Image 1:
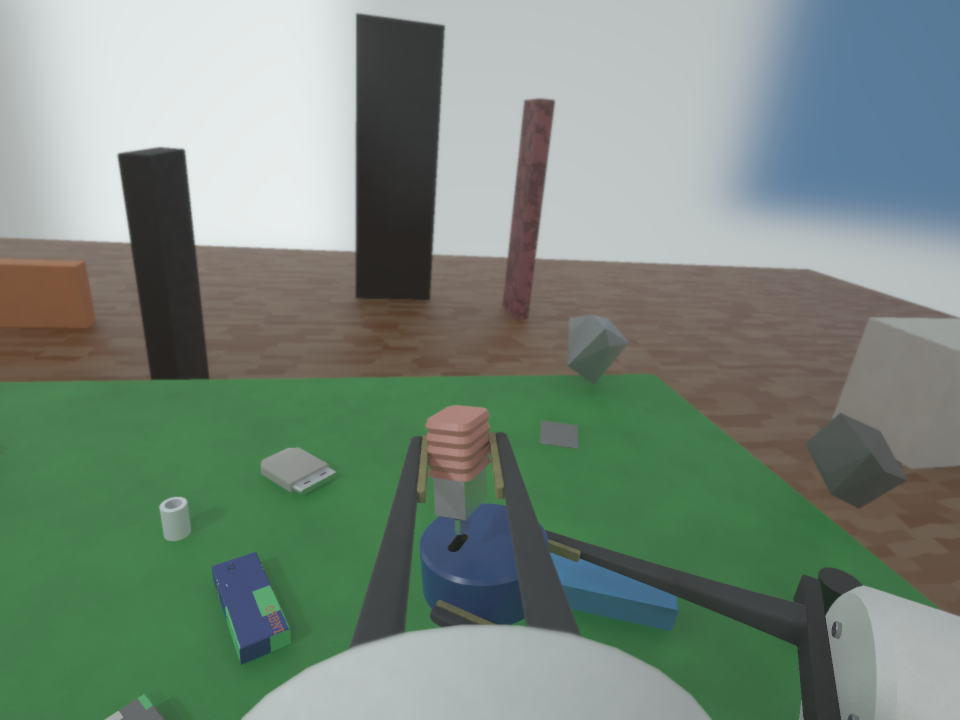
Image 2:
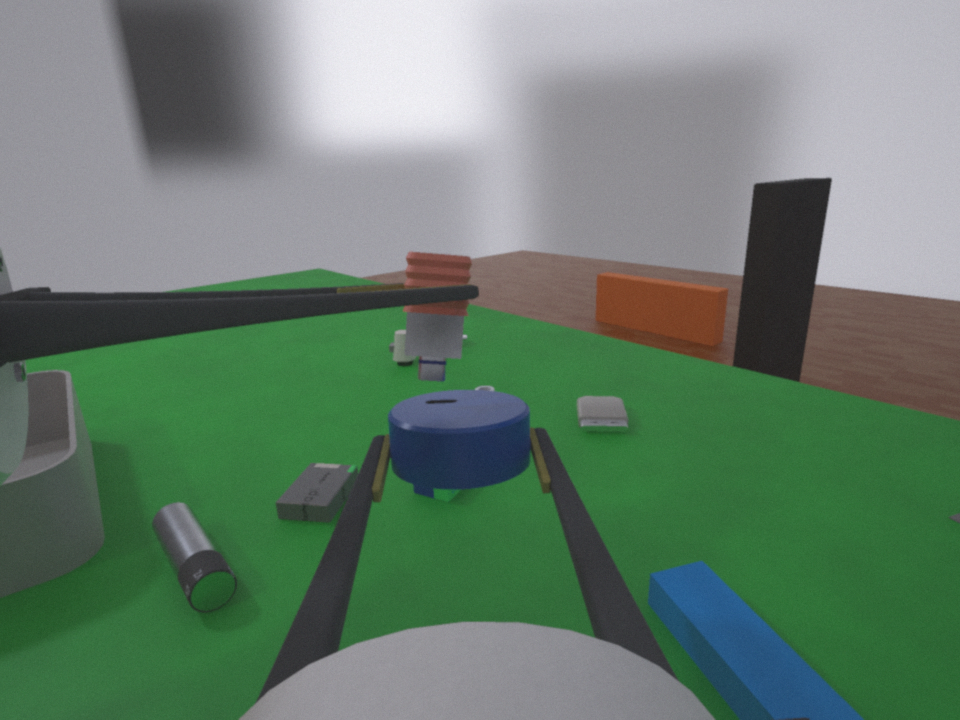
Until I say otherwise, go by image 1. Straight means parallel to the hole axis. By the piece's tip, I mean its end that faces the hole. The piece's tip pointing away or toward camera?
toward
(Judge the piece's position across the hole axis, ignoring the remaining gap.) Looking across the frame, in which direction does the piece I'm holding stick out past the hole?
To the right.
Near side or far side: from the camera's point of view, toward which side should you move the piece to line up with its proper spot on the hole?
Far side
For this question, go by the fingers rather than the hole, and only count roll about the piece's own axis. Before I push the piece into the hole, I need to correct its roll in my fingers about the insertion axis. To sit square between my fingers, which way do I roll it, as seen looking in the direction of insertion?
Counterclockwise
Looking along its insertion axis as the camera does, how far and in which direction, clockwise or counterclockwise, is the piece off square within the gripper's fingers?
It's 26° clockwise off square in the fingers.
